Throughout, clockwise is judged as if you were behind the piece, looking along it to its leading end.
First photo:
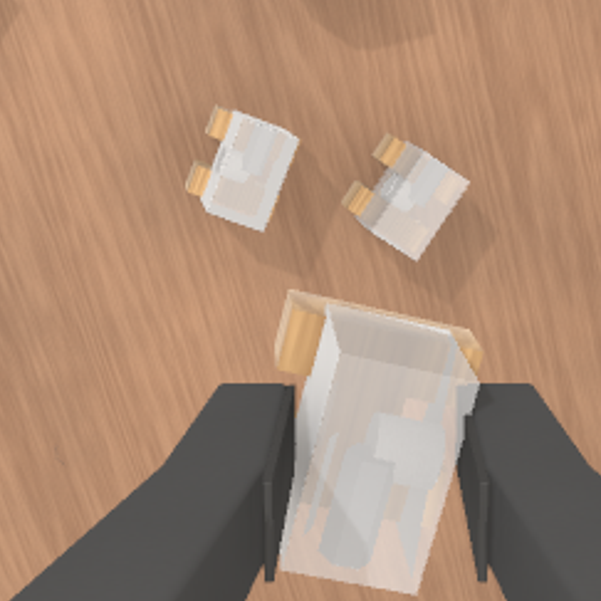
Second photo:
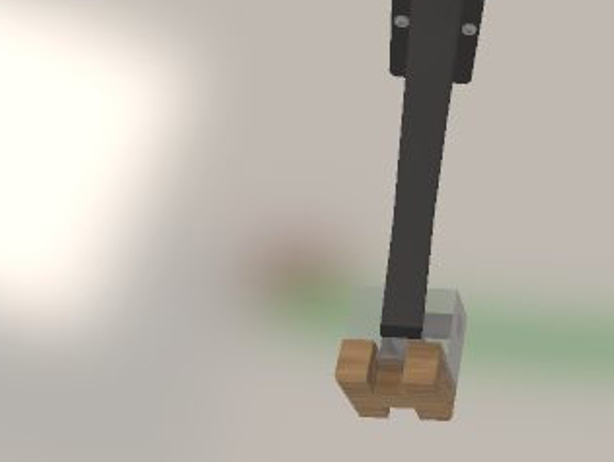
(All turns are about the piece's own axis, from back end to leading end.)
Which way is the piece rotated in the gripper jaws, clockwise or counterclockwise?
clockwise

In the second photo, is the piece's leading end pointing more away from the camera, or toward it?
toward
